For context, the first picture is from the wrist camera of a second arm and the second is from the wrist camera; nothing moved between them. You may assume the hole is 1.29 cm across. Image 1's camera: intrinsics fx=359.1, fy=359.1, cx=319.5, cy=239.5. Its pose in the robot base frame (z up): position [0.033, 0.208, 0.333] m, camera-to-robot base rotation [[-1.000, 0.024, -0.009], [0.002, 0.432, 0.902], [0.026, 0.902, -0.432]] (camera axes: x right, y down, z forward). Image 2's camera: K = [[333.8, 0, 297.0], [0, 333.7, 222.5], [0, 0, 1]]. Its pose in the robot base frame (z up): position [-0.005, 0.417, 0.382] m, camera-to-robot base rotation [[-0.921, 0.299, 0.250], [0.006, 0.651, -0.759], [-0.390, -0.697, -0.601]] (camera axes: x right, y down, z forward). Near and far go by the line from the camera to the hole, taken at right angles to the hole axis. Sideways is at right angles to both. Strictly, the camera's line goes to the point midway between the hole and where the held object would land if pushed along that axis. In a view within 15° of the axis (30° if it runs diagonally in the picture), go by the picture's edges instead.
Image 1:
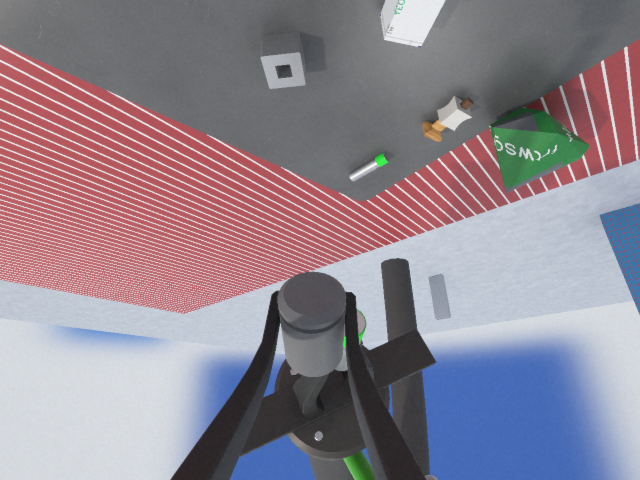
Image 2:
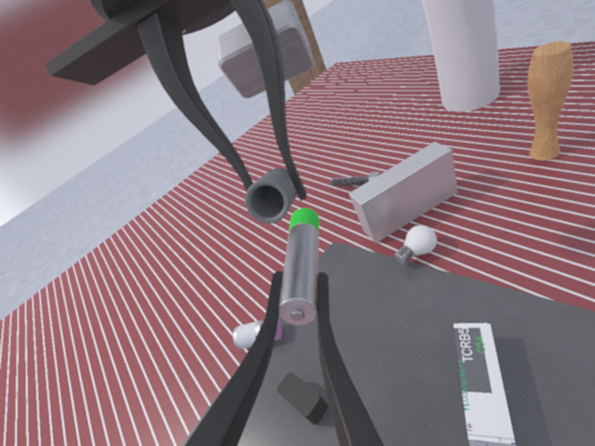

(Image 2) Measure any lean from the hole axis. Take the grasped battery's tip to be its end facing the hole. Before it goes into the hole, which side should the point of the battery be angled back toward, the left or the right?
It should be angled back toward the right.

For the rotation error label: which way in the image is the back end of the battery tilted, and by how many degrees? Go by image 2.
Right, 11°

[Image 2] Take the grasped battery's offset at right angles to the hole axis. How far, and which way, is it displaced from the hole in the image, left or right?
15 mm right

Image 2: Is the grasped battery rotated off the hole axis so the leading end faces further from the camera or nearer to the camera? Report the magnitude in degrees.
11 degrees nearer

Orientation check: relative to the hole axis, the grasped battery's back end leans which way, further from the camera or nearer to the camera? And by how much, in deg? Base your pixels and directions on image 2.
11 degrees further
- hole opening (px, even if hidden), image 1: [314, 350]
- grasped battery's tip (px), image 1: [350, 322]
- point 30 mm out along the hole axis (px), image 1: [316, 396]
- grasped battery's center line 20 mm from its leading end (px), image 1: [345, 341]
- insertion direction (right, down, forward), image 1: [-0.01, -0.75, -0.67]
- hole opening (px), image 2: [266, 202]
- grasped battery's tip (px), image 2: [305, 219]
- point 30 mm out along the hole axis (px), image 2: [242, 230]
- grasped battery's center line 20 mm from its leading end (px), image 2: [302, 254]
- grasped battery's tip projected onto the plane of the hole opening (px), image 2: [305, 218]
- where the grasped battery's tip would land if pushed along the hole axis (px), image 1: [350, 319]
